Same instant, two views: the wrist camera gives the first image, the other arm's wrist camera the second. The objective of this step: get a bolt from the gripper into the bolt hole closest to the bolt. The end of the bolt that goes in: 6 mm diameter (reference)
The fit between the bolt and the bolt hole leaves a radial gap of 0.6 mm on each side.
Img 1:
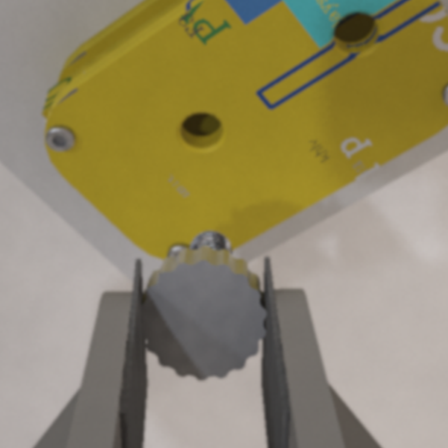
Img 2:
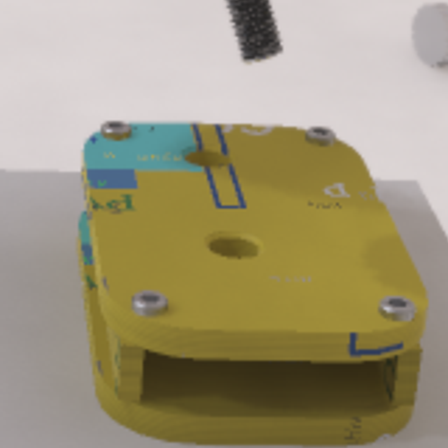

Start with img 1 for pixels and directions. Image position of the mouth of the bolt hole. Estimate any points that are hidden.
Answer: [201, 132]
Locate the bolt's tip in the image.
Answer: [210, 250]
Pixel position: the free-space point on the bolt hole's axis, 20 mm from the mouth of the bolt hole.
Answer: [202, 209]
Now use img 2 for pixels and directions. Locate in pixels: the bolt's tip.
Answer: [262, 55]
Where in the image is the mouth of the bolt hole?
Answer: [234, 244]
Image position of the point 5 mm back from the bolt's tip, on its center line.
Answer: [253, 20]
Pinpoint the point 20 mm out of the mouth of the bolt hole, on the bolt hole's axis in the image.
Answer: [247, 109]
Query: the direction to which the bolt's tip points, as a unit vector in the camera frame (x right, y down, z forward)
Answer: [0.28, 0.94, 0.22]
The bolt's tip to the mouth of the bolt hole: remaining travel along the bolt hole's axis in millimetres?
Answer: 28 mm
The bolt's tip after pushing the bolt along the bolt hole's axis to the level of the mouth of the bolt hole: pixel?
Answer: [244, 243]
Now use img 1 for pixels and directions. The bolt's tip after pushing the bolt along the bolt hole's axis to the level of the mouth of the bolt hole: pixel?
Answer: [208, 137]
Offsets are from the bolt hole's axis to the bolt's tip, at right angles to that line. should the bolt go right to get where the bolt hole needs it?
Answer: no
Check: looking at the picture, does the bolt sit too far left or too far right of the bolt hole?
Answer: Too far right
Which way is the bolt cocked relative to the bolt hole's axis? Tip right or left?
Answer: right
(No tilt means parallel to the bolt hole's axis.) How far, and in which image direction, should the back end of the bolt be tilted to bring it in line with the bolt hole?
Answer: 3° to the right
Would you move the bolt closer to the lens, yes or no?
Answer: Yes
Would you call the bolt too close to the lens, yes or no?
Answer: No
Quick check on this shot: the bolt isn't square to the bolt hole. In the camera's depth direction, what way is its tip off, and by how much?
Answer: Away from the camera, 21°
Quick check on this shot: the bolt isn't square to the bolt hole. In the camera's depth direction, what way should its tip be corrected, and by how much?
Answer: Toward the camera, 21°
